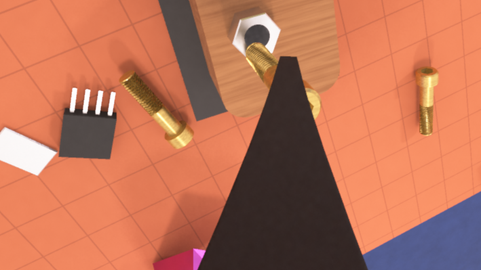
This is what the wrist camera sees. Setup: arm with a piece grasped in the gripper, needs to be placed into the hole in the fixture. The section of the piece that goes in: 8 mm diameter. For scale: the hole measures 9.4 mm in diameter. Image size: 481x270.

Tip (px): (255,52)
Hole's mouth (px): (257,37)
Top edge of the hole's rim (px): (257,24)
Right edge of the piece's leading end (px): (266,51)
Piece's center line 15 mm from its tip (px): (269,69)
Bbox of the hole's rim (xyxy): [244, 24, 270, 49]
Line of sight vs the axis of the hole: 25.3°
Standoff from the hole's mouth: 1.7 mm
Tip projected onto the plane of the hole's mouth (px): (254,50)
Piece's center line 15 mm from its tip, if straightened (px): (269,69)
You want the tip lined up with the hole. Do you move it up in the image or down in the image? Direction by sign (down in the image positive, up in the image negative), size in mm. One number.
-5.0
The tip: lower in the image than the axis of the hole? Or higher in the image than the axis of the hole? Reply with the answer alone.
Lower
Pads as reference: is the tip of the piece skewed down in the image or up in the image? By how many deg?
0.0°
